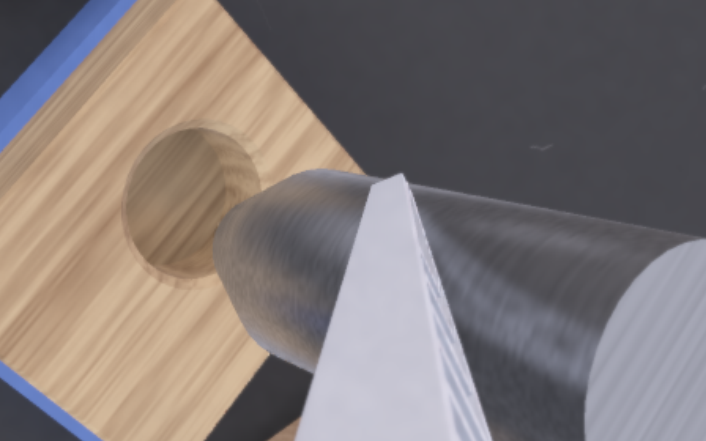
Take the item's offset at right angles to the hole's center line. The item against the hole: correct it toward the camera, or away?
away

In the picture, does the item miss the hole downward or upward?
It misses downward in the picture.
